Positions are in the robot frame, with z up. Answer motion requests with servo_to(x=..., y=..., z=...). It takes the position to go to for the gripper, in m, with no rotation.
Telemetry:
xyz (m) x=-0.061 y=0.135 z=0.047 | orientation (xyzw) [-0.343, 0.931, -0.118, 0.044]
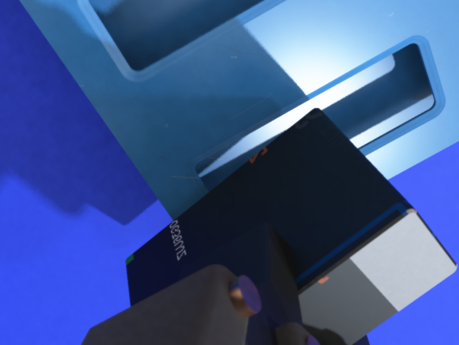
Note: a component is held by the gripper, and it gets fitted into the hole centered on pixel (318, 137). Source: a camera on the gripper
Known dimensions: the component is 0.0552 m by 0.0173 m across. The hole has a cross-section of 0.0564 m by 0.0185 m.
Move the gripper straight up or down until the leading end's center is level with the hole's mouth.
servo_to(x=-0.061, y=0.135, z=0.042)
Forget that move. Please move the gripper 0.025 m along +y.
servo_to(x=-0.061, y=0.160, z=0.047)
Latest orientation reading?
[-0.343, 0.931, -0.118, 0.044]
